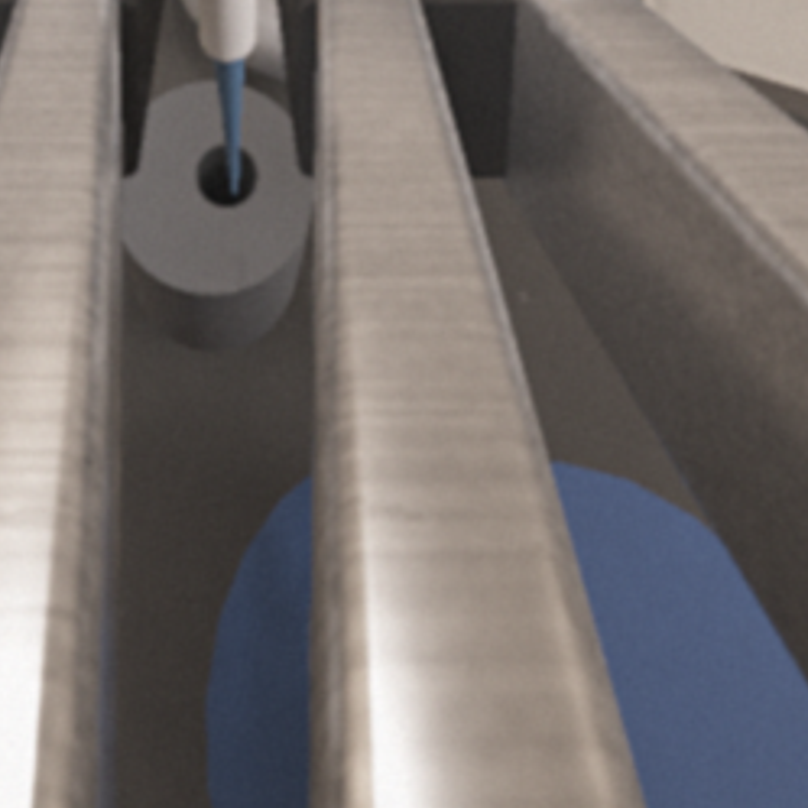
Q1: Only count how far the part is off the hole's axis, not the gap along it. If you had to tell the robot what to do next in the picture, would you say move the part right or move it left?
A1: I'd say move it left.
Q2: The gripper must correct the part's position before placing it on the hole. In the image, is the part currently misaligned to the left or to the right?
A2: To the right
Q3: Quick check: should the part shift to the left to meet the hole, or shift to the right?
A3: It should shift to the left.
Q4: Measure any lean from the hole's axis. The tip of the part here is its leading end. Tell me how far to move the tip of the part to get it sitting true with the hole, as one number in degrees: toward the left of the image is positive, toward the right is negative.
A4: 2°
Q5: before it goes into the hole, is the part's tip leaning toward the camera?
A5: yes
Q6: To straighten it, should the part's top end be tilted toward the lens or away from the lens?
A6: Toward the lens, 9 degrees.
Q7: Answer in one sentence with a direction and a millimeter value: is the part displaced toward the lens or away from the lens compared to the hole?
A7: It is displaced 5.5 mm toward the lens.
